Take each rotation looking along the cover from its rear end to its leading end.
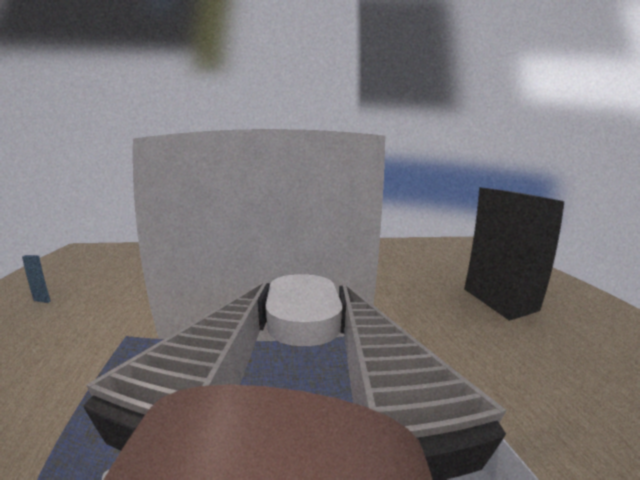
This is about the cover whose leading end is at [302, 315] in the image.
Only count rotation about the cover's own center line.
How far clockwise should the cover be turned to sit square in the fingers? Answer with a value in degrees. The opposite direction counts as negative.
5.8

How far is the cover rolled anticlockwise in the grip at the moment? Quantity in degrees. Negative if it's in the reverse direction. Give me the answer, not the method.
5.8
